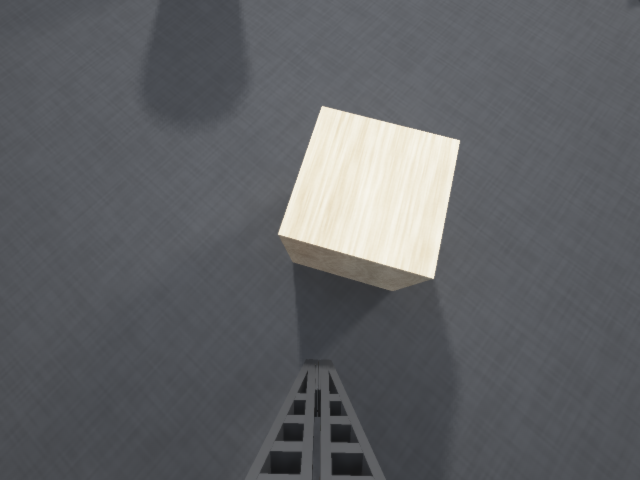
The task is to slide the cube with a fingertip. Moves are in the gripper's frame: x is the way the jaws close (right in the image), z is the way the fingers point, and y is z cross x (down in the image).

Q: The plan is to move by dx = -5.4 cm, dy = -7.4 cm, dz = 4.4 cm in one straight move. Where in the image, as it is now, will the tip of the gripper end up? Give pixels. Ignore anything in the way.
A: [225, 202]

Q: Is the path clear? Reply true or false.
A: true

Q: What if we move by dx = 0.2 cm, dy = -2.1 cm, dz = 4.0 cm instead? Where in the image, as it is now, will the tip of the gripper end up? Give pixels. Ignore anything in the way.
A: [323, 294]

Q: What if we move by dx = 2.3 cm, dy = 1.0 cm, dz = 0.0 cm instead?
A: [364, 391]

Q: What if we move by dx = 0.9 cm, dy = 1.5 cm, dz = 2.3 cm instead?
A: [334, 364]
